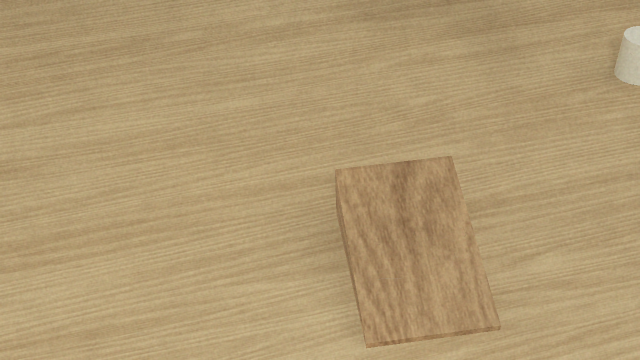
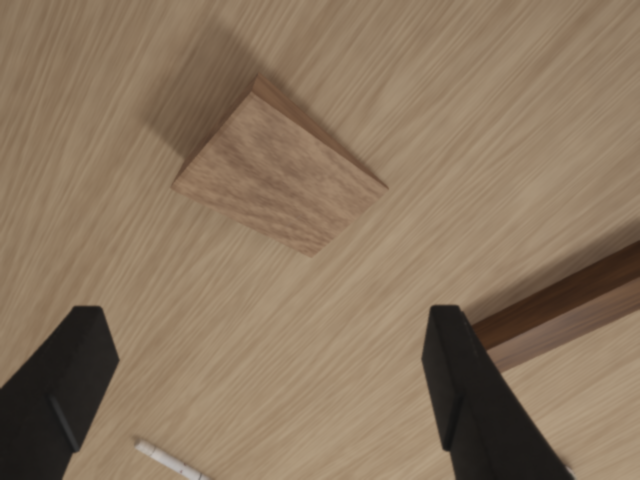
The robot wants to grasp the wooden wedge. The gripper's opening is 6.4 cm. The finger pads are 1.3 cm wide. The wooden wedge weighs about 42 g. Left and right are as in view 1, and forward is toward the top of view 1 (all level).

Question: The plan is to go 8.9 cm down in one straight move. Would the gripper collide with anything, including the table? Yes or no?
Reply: No
